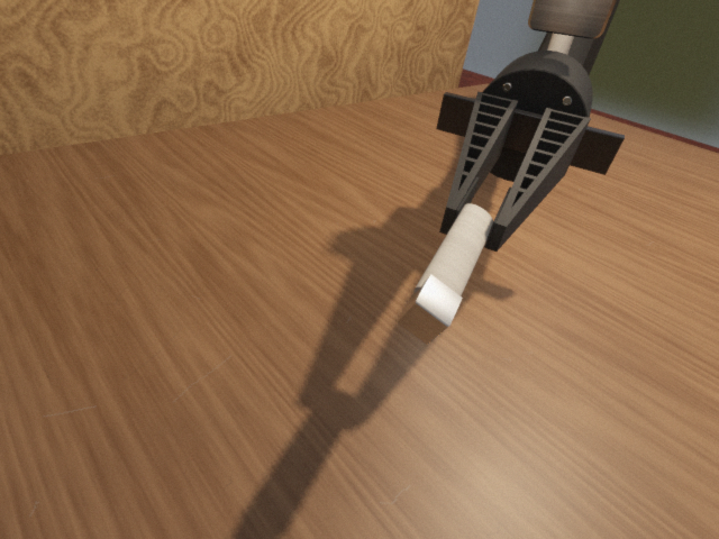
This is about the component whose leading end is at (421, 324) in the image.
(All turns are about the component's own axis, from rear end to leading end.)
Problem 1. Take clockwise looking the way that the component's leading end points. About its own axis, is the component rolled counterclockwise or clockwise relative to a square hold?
Counterclockwise
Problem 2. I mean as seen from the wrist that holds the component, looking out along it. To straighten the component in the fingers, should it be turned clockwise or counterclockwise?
Clockwise
